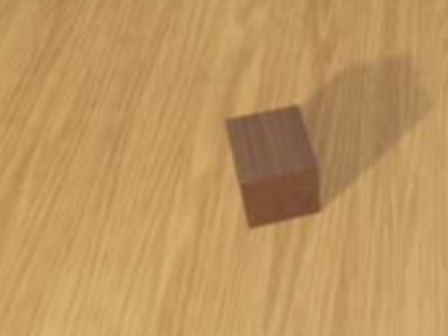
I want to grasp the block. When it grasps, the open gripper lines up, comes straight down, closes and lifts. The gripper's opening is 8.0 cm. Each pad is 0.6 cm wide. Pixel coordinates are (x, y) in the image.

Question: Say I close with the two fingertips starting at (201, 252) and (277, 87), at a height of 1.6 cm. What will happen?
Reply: It slips out as the fingers close.
